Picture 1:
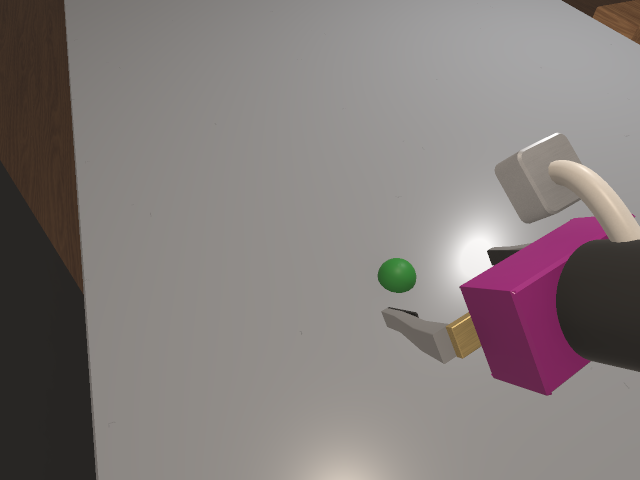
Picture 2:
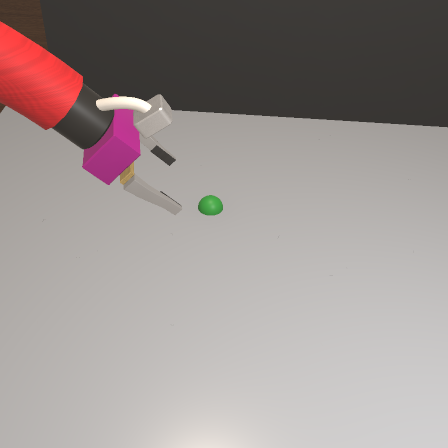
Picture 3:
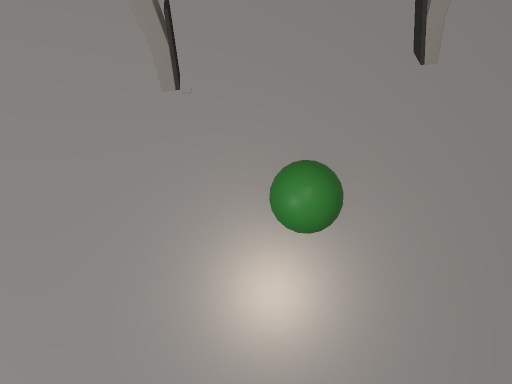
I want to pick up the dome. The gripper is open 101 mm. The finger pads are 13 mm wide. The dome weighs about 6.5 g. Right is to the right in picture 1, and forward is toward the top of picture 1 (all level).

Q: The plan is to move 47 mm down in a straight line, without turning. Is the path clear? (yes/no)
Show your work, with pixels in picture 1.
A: Path of the gripper's tip: [443, 284] to [431, 317]
Height above the table: 42 mm to -5 mm
After 38 mm, a finger hits the table at [480, 291].
Answer: no
